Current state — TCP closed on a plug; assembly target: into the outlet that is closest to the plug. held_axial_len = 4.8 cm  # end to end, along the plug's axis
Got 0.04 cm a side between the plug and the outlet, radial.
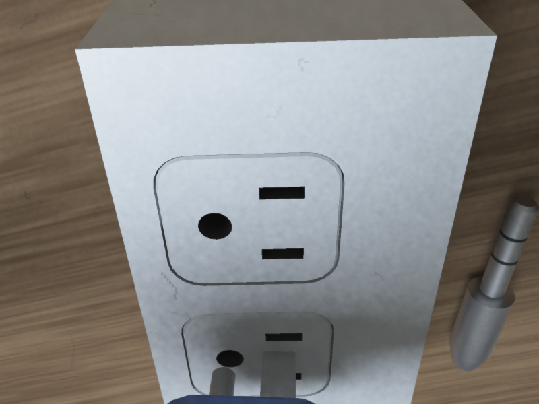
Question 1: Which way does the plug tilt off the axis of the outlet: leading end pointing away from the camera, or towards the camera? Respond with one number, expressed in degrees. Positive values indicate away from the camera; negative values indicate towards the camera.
5

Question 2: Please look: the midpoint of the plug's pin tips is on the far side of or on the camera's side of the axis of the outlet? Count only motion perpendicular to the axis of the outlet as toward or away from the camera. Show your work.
Leading end at (253, 374), outlet at (258, 358)
Gap along the axis ≈ 2.6 mm
Pushed straight in, it lands at (253, 363)
Its miss has a component of 5.3 px away from the camera
Scale that way ≈ 3.07 px/mm
Offset = 5.3 / 3.07 = 1.7 mm
Final answer: far side

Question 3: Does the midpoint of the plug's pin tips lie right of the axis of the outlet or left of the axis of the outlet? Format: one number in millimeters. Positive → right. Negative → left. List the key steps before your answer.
Leading end at (253, 374), outlet at (258, 358)
Gap along the axis ≈ 2.6 mm
Pushed straight in, it lands at (253, 363)
Its miss has a component of 5.4 px left
Scale that way ≈ 4.91 px/mm
Offset = 5.4 / 4.91 = 1.1 mm
Final answer: -1.1
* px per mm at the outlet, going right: 4.9
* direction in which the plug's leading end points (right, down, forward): [0.05, -0.54, 0.84]
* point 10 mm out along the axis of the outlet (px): (258, 401)
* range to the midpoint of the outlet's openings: 11.2 cm
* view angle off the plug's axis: 49°
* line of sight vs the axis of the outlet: 53°
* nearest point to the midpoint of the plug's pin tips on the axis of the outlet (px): (258, 369)
